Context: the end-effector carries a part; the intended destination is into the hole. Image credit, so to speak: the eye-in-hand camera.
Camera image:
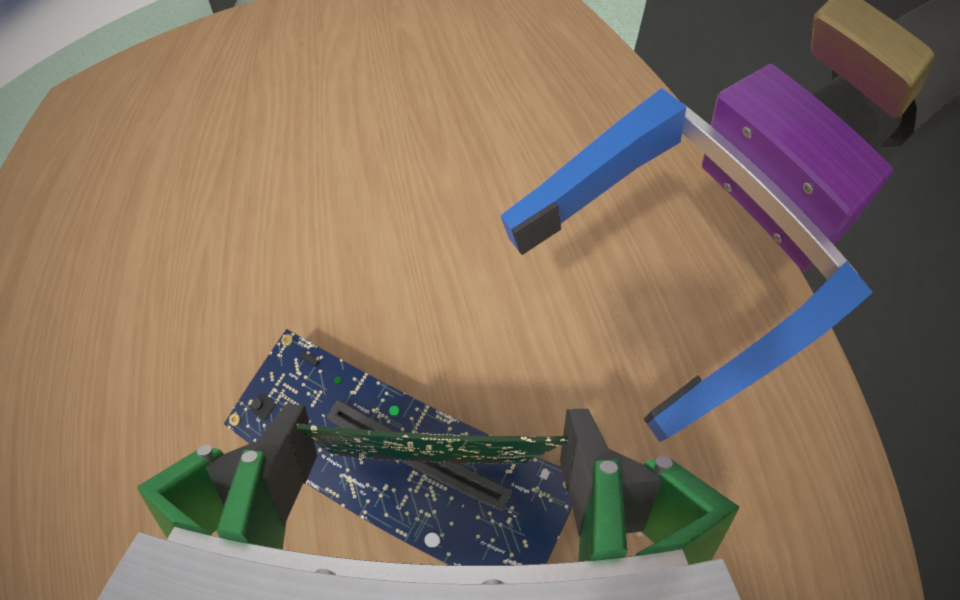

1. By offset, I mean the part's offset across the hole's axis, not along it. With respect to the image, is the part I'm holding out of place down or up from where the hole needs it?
down
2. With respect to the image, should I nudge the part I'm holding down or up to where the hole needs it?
up
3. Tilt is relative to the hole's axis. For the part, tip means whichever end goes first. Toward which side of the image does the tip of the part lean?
Left
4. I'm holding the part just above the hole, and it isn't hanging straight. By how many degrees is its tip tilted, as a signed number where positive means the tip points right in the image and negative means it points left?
-7°
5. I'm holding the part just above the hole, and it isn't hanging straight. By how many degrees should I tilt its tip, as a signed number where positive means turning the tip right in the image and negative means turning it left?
7°
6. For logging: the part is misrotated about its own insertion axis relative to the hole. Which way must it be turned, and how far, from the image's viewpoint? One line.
clockwise 26 degrees
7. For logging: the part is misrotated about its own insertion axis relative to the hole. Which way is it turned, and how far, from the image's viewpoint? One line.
counterclockwise 26 degrees
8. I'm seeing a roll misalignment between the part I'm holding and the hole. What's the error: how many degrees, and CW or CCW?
26° CCW
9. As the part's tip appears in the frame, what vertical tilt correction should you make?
Tip tilted down
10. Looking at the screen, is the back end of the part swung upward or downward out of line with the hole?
downward
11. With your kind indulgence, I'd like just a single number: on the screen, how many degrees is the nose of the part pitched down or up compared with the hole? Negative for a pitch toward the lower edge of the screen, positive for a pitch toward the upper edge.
+3°
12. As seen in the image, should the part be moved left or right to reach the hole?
Left
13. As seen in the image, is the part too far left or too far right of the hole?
Too far right
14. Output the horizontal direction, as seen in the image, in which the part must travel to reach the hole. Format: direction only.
left
